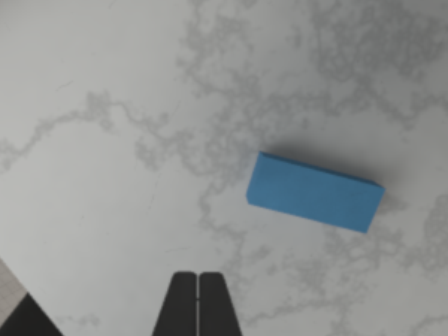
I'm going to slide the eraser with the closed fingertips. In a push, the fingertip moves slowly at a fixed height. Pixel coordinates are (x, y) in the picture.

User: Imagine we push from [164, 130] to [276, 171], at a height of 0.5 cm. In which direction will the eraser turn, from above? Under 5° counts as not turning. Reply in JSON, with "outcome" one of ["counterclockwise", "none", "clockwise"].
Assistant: {"outcome": "none"}
